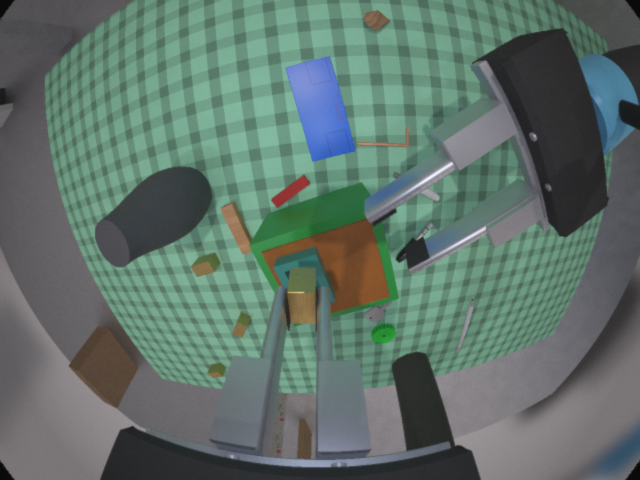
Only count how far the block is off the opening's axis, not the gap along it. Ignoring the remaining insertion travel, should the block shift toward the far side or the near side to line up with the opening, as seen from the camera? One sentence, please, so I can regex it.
It should shift toward the far side.
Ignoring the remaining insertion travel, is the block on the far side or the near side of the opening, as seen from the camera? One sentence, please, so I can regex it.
It is on the near side.
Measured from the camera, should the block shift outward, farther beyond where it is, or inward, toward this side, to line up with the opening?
Outward
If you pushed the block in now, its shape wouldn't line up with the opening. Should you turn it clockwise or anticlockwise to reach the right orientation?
Turn it anticlockwise.
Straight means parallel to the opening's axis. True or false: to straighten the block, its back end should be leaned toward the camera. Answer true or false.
true
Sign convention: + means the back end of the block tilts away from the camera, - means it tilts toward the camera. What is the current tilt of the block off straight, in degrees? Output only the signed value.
+6.7
